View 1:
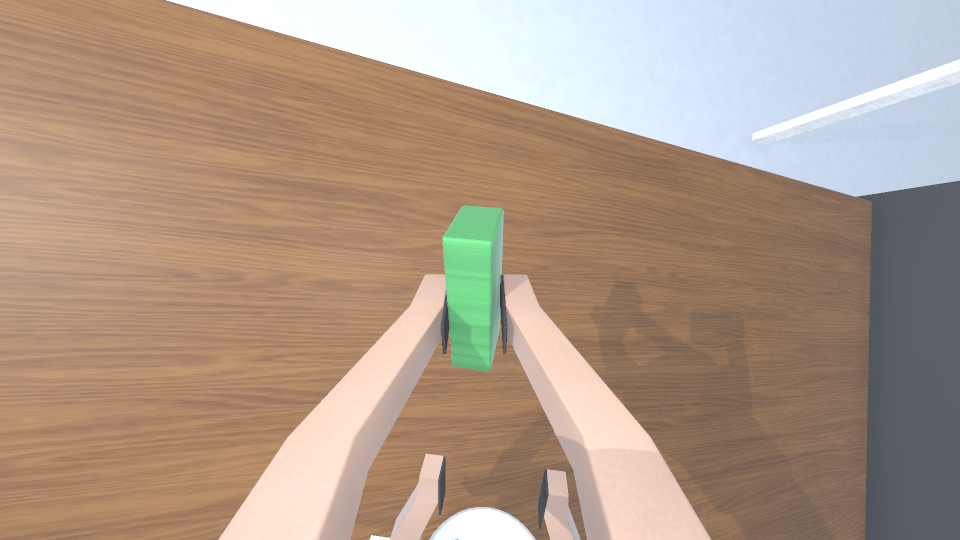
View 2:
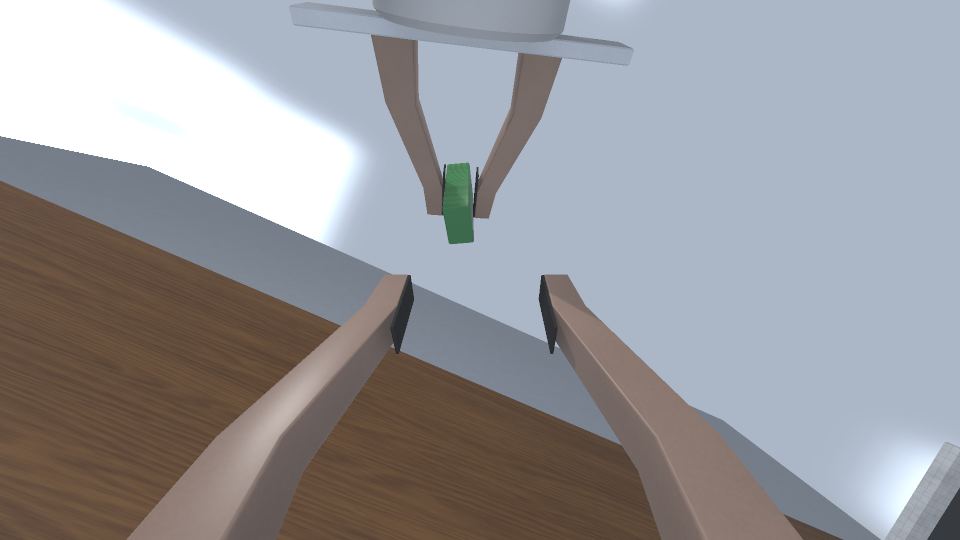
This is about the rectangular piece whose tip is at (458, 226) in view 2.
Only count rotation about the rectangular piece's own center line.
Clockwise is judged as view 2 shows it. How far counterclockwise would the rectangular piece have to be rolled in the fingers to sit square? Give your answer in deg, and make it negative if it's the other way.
-10.5
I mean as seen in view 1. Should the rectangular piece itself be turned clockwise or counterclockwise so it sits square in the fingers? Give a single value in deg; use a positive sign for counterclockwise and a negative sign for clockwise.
10.5
